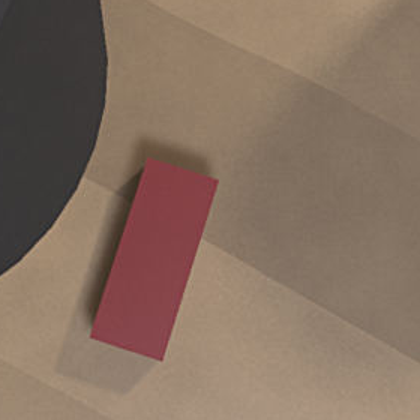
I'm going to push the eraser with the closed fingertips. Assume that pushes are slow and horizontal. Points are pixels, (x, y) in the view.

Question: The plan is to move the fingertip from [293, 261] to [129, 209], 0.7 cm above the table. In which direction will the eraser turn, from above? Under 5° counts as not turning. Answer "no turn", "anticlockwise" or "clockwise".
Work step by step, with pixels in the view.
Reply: In the view, it goes mostly left.
The center of mass is at [154, 259].
The push's line passes above the center of mass.
Pushing left, above the center of mass, turns it counterclockwise.
Answer: anticlockwise
